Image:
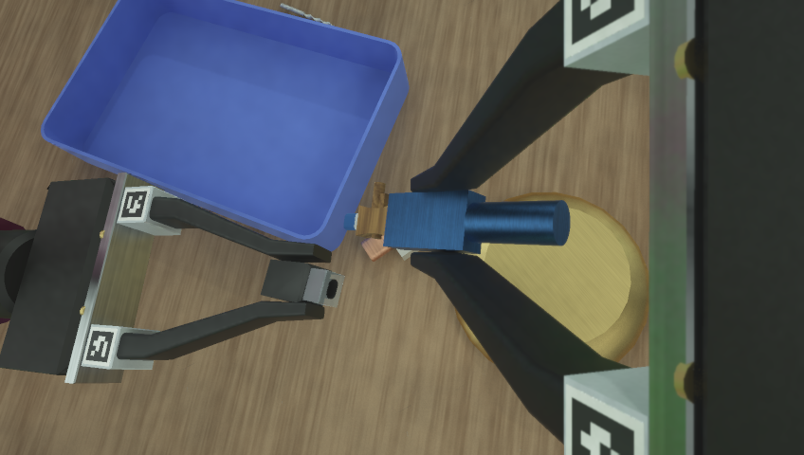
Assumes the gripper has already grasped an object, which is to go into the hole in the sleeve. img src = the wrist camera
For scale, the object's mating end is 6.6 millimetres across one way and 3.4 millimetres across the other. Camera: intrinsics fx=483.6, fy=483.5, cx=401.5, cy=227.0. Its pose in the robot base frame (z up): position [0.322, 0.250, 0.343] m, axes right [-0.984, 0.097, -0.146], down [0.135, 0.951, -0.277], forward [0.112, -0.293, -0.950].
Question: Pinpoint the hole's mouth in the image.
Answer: [332, 289]

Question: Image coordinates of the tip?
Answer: [347, 221]

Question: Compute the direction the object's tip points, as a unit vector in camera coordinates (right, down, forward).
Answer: [-0.75, -0.01, 0.66]

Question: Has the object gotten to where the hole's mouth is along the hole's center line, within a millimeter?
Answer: Yes

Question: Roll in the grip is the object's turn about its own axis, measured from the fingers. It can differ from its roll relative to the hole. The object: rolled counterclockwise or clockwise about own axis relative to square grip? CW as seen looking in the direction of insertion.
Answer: Clockwise

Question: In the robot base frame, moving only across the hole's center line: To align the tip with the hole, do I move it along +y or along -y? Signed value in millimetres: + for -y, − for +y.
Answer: -25

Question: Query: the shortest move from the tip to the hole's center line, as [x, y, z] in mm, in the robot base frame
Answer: [7.7, 24.7, -1.9]

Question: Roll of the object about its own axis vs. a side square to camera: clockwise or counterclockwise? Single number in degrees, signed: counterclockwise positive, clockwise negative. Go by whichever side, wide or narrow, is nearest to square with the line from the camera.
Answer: -9

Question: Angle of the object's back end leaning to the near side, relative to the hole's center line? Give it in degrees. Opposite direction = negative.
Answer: -4

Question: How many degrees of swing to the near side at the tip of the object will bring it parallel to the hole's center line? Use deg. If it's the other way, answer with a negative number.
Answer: -4

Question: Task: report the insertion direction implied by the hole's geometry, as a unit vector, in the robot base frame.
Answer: [0.77, -0.28, -0.58]

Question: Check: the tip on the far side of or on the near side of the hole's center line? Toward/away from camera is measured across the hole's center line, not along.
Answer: Far side

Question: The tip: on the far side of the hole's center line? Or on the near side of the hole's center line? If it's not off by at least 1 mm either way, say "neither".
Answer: Far side

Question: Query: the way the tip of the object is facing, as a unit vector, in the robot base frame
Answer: [0.81, -0.28, -0.52]
